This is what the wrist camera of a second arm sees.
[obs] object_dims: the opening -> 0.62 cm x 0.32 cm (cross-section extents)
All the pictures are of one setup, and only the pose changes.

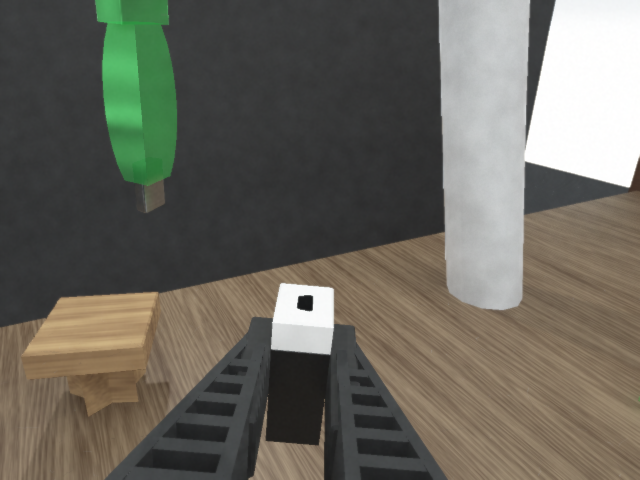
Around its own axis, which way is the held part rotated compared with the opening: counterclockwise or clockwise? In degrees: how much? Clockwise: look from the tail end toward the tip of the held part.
Clockwise, 18 degrees
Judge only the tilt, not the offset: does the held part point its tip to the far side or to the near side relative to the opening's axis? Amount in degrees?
Far side, 2 degrees
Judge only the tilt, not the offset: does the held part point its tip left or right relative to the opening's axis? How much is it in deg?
Right, 1 degree
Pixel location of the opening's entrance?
(305, 302)

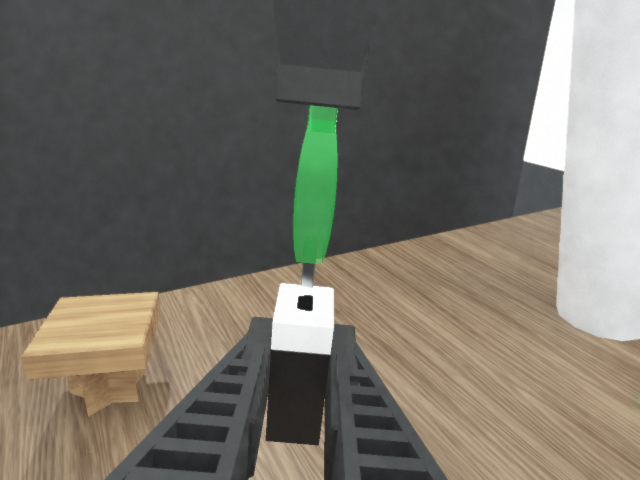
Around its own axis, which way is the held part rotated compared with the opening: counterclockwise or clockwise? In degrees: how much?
0 degrees
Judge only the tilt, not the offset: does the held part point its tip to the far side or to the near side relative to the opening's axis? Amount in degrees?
0 degrees
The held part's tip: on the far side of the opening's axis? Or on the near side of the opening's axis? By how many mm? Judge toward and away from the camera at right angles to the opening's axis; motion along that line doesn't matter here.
0.0 mm
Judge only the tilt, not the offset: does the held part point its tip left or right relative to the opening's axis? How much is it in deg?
0 degrees
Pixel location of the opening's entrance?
(305, 302)

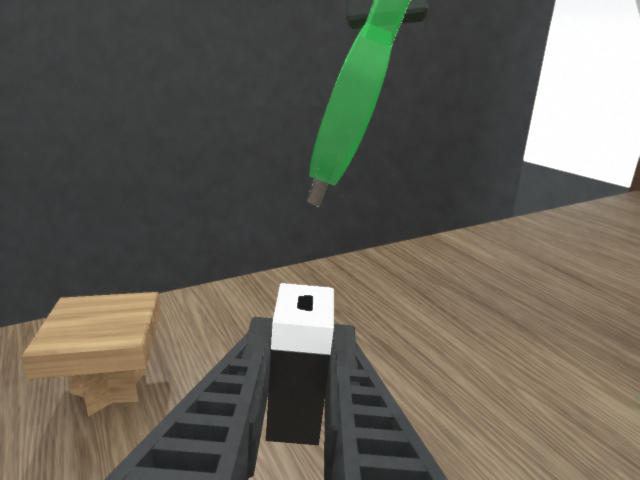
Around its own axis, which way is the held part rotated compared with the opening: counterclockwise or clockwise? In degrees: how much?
Clockwise, 4 degrees
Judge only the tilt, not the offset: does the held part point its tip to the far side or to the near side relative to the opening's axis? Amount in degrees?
Far side, 12 degrees
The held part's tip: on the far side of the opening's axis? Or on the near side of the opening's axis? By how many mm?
Far side, 2.4 mm
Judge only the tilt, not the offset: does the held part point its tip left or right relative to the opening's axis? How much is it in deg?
Left, 14 degrees
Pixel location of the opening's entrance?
(305, 302)

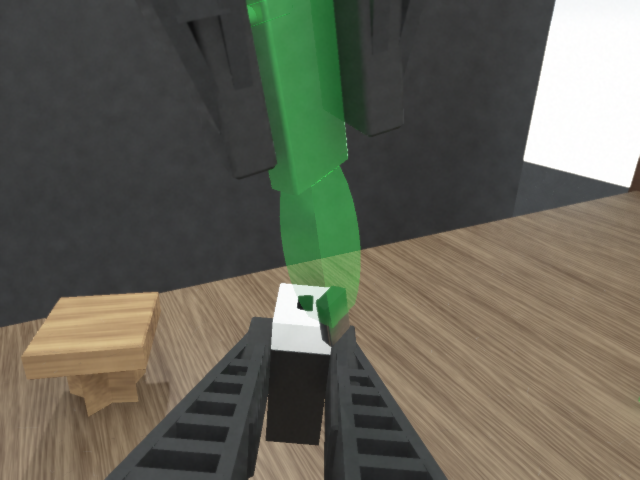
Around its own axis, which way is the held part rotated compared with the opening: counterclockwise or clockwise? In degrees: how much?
Clockwise, 36 degrees
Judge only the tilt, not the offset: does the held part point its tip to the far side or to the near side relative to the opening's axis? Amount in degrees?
Far side, 12 degrees
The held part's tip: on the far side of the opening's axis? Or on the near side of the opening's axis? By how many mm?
Near side, 15.2 mm
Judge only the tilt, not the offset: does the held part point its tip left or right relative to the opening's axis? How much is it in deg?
Right, 11 degrees
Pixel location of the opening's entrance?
(305, 302)

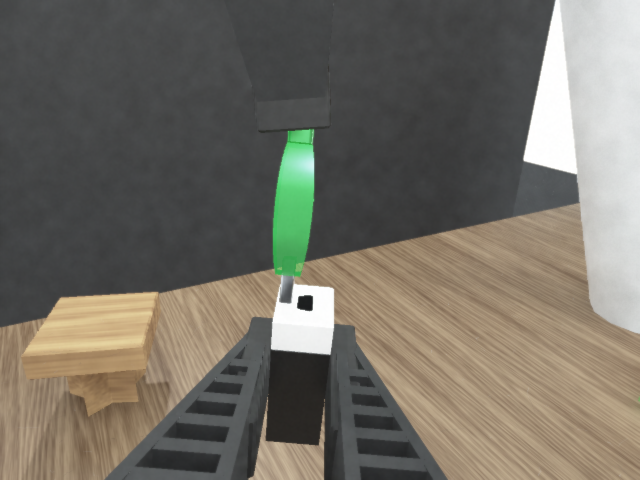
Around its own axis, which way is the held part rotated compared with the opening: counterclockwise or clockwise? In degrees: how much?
0 degrees
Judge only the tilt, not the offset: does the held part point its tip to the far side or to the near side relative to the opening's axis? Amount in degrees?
Near side, 19 degrees
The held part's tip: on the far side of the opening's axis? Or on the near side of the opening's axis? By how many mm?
Near side, 1.4 mm
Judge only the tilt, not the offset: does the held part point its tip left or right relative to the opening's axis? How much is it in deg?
Left, 1 degree
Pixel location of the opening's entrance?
(305, 302)

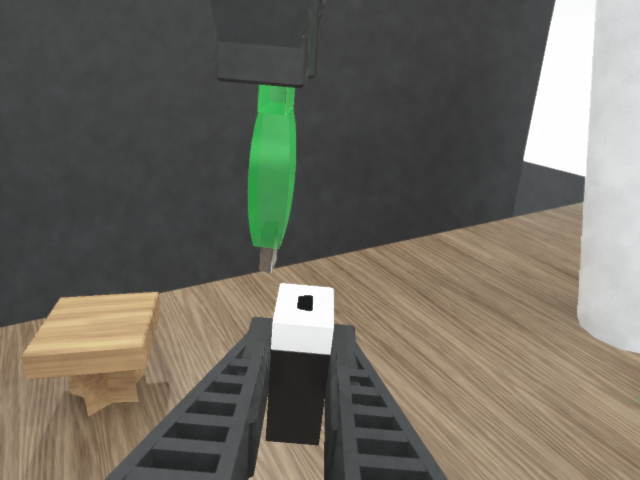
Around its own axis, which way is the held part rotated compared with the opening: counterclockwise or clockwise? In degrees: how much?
Clockwise, 3 degrees
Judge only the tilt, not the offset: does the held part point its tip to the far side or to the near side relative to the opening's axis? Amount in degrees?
Far side, 1 degree
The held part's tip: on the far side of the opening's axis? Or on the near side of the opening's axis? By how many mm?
Far side, 0.9 mm
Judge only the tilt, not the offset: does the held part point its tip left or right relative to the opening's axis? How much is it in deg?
0 degrees
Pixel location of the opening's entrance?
(305, 302)

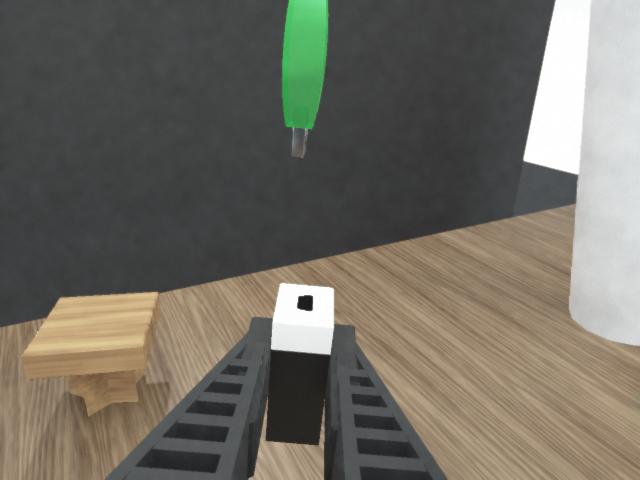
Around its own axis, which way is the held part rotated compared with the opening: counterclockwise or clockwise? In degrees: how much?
Clockwise, 2 degrees
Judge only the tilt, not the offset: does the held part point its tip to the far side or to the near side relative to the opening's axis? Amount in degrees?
0 degrees
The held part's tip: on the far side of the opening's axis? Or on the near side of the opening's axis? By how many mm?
Far side, 8.9 mm
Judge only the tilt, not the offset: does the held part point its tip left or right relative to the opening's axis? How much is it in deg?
0 degrees
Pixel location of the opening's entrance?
(305, 302)

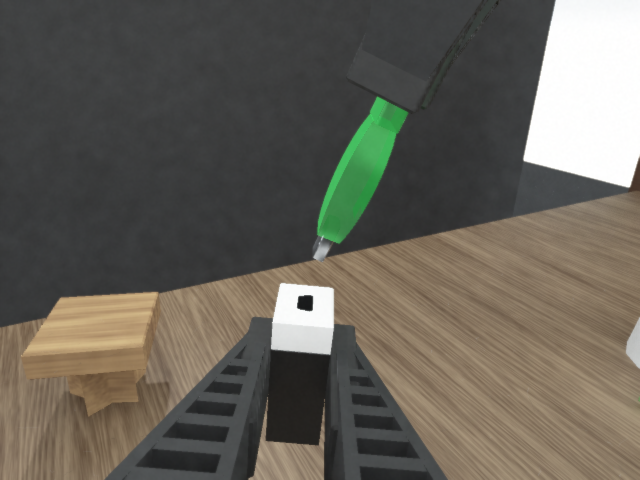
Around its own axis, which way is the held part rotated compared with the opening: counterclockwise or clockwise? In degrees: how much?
Counterclockwise, 2 degrees
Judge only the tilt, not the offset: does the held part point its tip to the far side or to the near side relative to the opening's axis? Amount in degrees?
Far side, 2 degrees
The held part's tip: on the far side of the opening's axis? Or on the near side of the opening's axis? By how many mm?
Far side, 8.1 mm
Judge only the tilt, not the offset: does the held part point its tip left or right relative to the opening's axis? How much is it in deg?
Left, 18 degrees
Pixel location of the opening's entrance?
(305, 302)
